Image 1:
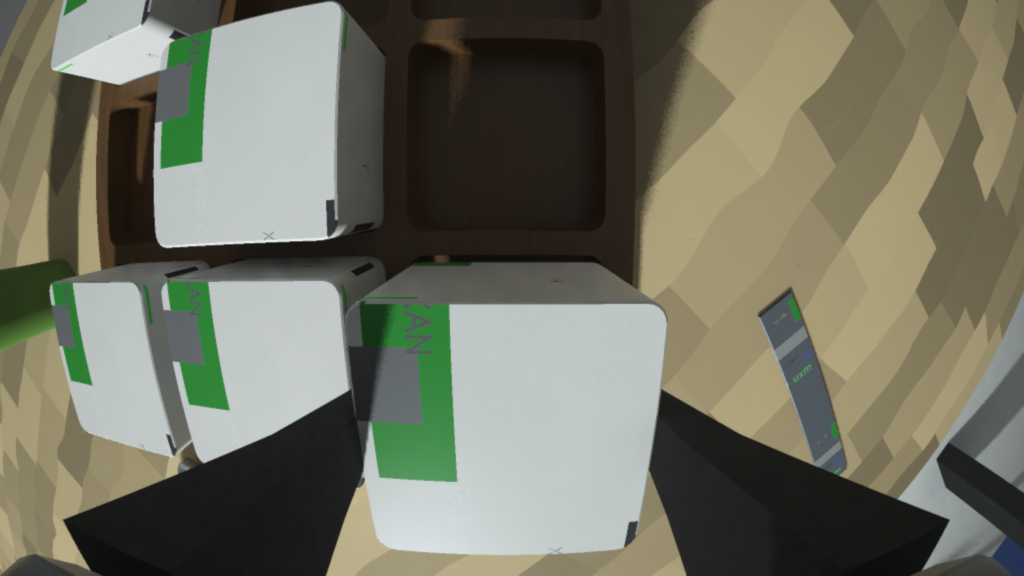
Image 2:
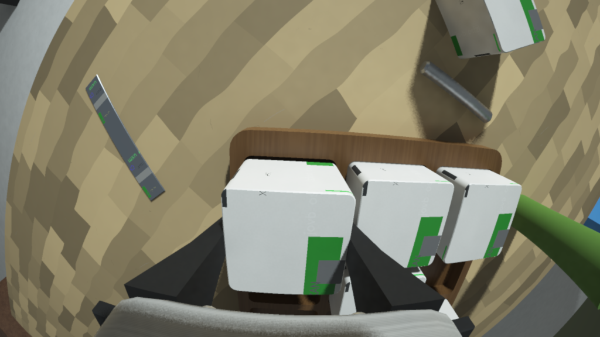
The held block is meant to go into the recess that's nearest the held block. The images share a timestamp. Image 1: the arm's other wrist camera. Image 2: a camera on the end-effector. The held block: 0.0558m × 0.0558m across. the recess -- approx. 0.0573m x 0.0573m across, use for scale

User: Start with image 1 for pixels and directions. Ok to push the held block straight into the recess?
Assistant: Yes. It's lined up and straight, so guide it straight in.

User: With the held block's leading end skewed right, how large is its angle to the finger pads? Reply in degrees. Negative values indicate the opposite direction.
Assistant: 0
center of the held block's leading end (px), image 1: [506, 359]
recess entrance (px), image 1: [506, 350]
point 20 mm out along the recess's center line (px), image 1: [506, 375]
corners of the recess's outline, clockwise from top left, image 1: [407, 255], [604, 255], [593, 431], [418, 431]
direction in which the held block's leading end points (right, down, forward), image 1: [0.00, -0.19, 0.98]
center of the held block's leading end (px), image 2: [288, 204]
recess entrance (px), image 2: [288, 201]
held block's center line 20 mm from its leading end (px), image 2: [287, 219]
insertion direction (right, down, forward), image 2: [-0.01, -0.27, 0.96]
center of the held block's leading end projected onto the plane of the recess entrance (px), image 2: [288, 200]
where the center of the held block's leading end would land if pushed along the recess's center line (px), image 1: [506, 351]

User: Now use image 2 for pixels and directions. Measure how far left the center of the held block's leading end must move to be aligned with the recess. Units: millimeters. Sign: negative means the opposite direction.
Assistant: 0
